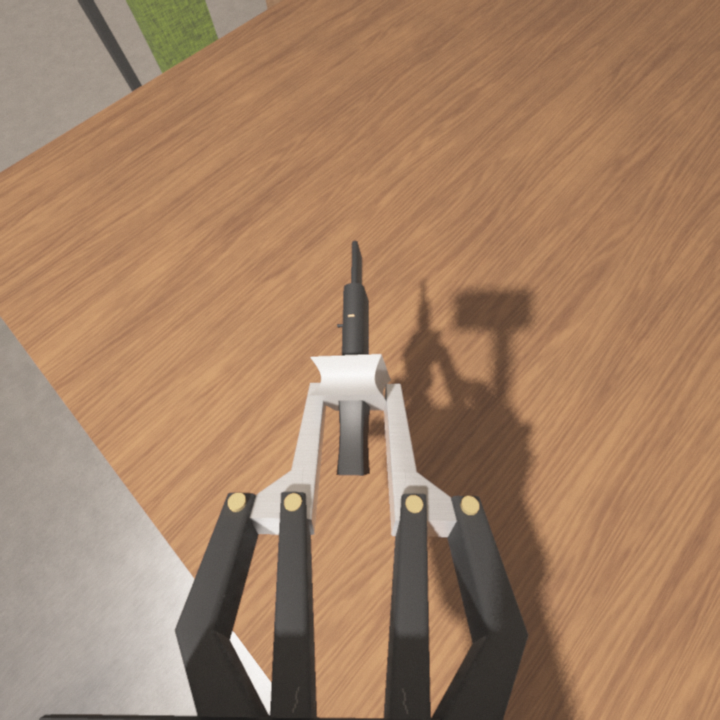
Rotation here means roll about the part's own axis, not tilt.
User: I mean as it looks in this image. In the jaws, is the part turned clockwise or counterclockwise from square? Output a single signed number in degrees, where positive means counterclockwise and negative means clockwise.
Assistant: +10
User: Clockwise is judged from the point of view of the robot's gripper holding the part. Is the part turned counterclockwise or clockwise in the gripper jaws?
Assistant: counterclockwise
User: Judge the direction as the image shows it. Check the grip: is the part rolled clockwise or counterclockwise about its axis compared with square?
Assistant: counterclockwise
